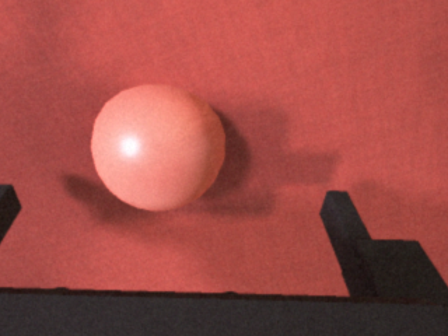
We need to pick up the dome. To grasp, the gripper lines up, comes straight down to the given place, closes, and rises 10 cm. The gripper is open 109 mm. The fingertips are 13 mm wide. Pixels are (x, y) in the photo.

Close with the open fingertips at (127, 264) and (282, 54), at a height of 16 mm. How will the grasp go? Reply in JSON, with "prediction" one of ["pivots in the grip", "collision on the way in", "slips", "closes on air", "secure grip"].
{"prediction": "slips"}
